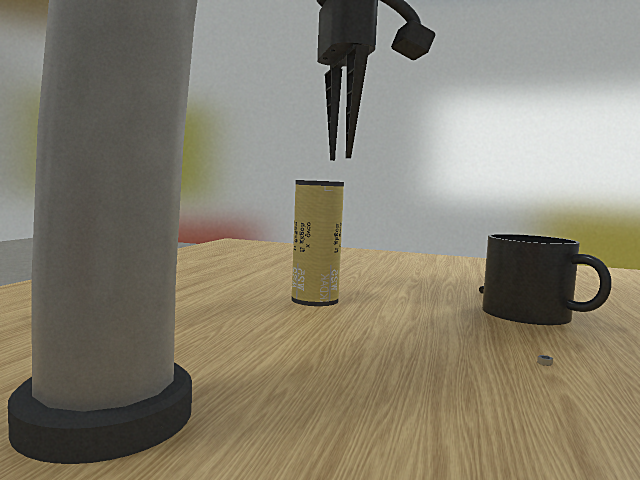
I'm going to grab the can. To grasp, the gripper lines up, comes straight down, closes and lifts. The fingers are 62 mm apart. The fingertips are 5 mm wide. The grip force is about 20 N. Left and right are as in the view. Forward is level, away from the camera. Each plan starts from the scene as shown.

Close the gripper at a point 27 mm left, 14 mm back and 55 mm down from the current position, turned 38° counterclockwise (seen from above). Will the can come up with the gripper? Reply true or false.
true

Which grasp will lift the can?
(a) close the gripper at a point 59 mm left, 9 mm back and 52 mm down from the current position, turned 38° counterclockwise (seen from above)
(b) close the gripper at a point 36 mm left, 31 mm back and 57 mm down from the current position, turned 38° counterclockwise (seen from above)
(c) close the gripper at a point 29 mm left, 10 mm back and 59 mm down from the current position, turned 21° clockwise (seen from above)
(c)

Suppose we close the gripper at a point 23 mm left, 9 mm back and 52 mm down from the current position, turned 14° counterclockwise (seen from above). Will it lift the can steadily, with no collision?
Yes.

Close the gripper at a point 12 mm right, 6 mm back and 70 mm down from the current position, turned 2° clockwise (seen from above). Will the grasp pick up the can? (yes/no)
no

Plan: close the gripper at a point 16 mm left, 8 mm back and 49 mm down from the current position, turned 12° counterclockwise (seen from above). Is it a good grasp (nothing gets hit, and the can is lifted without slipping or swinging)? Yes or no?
Yes

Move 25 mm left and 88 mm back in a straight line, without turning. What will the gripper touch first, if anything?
Nothing

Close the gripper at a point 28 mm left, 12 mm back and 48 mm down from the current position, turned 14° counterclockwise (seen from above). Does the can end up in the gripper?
Yes.

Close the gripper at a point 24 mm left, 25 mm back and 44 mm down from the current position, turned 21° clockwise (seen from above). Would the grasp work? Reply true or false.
false

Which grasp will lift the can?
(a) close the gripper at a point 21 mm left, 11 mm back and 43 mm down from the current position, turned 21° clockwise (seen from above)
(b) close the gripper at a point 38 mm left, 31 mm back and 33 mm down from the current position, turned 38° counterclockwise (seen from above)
(a)

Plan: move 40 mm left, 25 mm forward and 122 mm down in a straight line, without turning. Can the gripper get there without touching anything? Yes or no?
No

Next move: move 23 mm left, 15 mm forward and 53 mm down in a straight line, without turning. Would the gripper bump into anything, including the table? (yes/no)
yes
